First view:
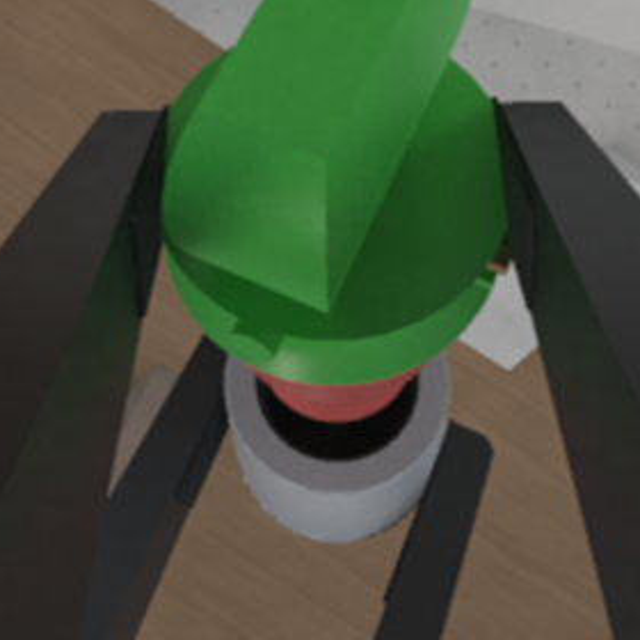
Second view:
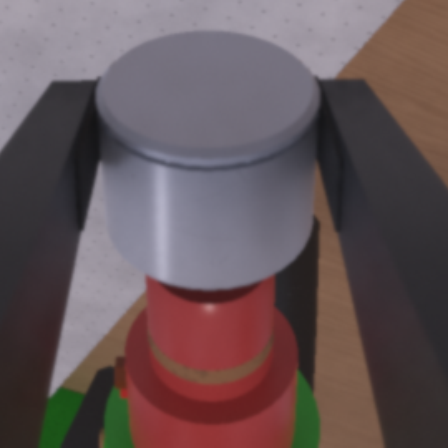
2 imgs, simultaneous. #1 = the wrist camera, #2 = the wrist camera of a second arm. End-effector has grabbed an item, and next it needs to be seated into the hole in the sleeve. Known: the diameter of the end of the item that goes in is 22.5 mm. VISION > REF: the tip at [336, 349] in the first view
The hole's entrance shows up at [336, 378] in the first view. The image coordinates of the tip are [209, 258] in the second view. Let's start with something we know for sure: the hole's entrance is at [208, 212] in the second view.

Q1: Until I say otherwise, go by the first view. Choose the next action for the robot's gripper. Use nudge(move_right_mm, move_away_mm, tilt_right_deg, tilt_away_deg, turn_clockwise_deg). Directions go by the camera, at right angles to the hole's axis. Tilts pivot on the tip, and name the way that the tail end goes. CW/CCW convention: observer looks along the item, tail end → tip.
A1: nudge(0.0, -0.3, 0, 0, 0)

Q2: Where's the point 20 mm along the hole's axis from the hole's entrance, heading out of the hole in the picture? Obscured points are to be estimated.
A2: [336, 324]

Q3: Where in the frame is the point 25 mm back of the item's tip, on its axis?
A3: [334, 273]

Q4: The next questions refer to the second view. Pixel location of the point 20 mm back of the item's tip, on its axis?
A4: [210, 342]

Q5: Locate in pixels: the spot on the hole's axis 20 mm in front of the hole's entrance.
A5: [209, 301]

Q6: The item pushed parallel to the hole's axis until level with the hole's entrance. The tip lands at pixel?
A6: [209, 211]

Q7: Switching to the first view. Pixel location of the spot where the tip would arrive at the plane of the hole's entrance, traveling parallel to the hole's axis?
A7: [336, 376]

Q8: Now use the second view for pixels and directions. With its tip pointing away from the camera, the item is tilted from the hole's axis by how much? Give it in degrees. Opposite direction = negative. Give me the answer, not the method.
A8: 0
